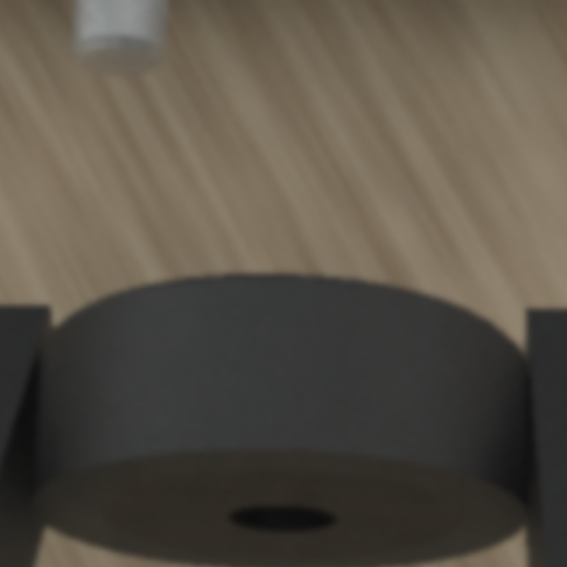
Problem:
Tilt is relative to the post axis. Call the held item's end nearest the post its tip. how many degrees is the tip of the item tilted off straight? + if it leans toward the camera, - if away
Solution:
-6°
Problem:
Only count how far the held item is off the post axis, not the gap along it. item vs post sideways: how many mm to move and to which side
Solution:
13.8 mm, left
